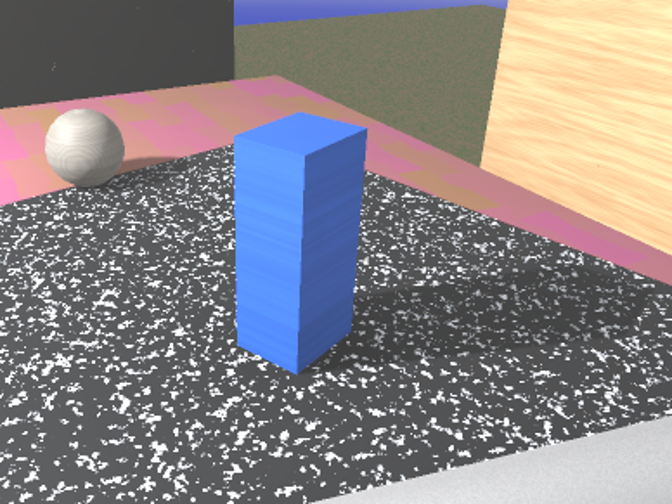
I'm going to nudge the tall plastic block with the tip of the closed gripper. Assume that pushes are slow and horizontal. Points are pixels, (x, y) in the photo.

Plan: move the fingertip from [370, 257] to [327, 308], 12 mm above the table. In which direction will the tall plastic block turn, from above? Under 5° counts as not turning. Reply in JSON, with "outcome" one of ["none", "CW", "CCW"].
{"outcome": "CW"}
